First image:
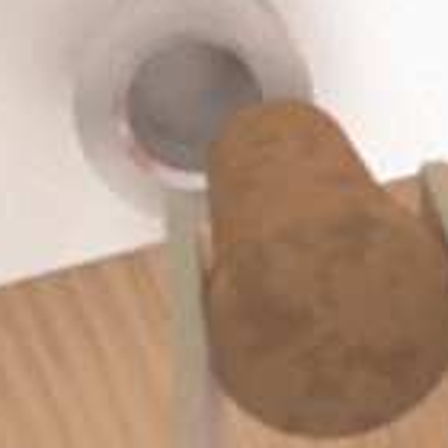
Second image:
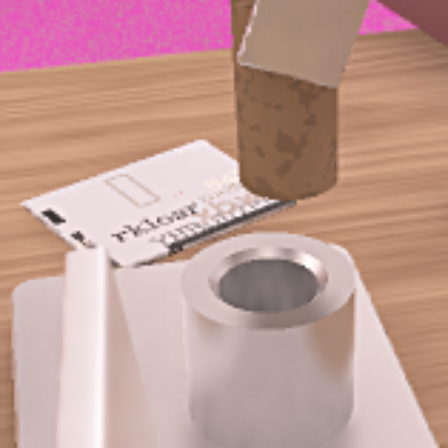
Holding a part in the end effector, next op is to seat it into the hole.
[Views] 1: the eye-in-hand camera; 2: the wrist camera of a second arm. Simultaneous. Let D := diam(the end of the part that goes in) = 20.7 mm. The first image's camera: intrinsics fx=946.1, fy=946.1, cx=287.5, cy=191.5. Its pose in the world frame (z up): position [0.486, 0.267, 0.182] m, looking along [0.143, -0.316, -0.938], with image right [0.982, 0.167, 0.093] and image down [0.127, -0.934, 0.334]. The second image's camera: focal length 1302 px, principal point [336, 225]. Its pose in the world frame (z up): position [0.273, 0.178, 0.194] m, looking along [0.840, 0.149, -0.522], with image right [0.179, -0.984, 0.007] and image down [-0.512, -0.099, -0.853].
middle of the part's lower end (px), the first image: [281, 172]
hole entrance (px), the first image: [195, 111]
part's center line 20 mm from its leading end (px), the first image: [300, 224]
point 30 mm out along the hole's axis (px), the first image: [195, 175]
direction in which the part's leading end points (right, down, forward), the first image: [-0.11, -0.32, 0.94]
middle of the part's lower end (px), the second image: [288, 176]
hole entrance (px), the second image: [268, 278]
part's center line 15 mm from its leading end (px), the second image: [287, 110]
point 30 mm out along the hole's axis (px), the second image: [265, 150]
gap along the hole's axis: 17.8 mm
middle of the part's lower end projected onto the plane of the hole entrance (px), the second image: [289, 248]
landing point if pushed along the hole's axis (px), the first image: [271, 135]

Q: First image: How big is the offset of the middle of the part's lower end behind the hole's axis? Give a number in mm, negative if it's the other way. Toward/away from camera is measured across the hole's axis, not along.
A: 5.3

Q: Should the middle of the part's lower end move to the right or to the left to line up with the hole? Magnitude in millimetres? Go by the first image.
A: 10.9 mm left

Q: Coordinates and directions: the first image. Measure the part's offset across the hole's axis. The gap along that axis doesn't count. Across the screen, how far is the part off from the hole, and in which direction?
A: 10.9 mm to the right

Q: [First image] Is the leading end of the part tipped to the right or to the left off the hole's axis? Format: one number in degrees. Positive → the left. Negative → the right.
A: 1
